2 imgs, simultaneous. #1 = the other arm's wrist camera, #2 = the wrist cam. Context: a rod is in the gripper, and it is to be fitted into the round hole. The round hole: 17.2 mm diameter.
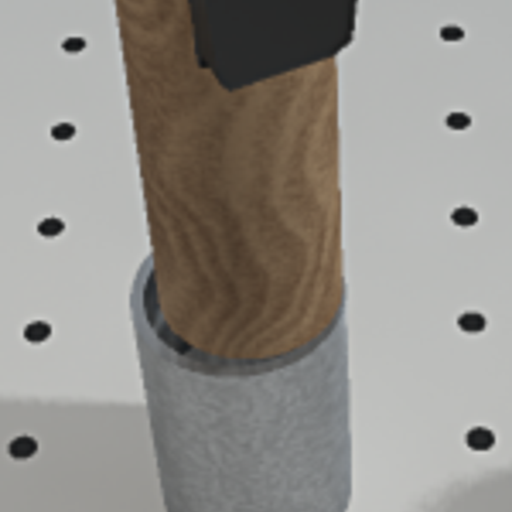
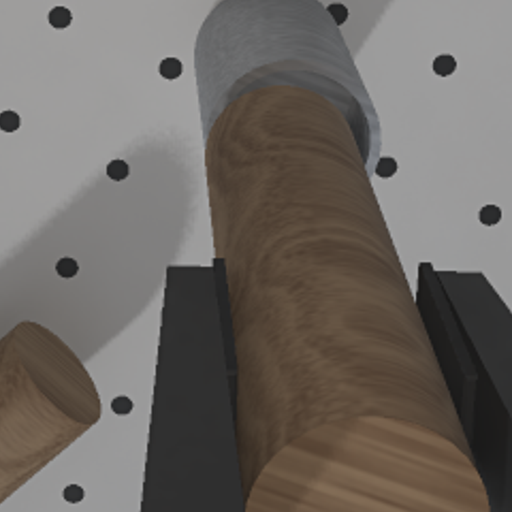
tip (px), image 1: (250, 287)
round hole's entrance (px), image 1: (237, 293)
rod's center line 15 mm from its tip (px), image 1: (240, 167)
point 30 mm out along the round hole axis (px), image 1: (211, 36)
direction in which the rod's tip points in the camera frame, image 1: [0.05, 0.63, 0.78]
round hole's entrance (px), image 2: (292, 143)
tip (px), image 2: (280, 156)
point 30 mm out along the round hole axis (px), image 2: (328, 270)
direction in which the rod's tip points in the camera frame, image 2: [0.01, -0.28, 0.96]
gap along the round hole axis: 2.0 mm
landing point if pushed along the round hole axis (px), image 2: (278, 148)
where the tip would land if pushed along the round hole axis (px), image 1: (252, 302)

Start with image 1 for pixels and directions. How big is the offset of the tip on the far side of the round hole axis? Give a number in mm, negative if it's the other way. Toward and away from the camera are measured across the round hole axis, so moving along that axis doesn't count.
-1.3

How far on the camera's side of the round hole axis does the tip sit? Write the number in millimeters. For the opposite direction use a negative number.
+1.3

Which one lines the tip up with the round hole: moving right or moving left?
left

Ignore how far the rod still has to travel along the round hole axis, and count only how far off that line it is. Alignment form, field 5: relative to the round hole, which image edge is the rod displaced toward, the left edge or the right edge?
Right edge

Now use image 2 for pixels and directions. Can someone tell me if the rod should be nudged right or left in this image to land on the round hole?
It should be nudged right.

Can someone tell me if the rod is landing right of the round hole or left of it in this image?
It's landing left of it.
